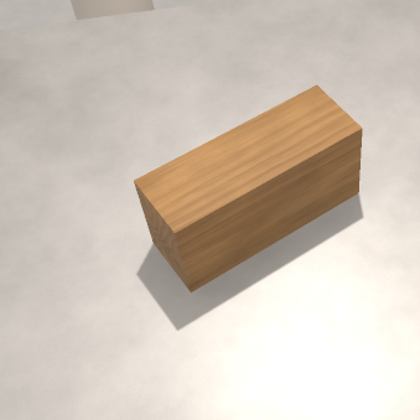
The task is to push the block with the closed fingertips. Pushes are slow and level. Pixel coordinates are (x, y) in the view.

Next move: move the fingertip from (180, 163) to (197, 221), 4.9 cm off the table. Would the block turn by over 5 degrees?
Yes
